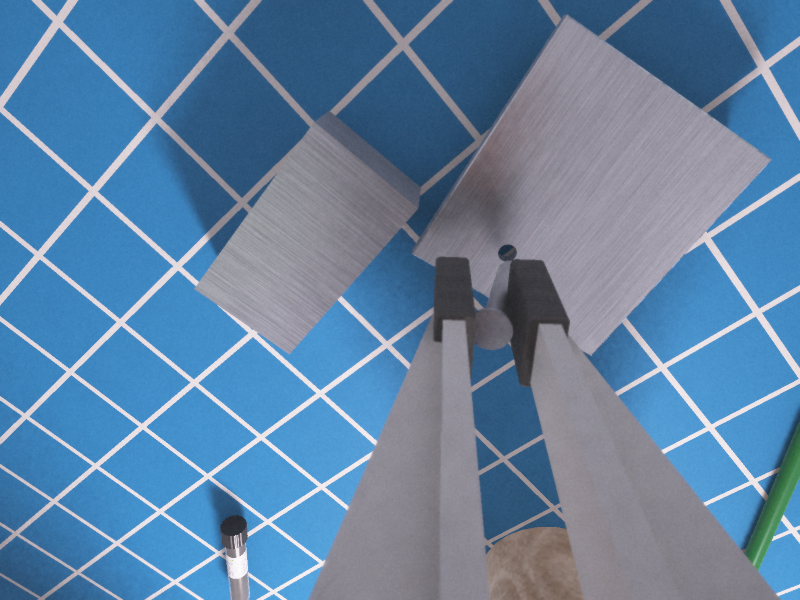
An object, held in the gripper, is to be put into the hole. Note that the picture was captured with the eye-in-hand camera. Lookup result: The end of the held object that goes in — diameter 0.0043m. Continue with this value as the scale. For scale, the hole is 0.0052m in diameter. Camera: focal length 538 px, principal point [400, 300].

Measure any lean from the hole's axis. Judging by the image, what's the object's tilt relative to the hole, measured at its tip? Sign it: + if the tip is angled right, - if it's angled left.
11°

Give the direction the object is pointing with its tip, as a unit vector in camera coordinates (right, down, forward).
[0.27, -0.42, 0.87]

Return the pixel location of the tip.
[508, 261]

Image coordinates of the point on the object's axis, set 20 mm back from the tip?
[500, 291]

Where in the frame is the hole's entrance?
[507, 253]

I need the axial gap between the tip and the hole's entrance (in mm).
5.1

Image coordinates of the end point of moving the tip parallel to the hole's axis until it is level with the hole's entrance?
[506, 254]

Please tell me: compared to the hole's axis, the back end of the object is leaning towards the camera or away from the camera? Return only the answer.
towards

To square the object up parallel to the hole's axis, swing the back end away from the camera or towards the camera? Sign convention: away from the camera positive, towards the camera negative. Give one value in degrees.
+5
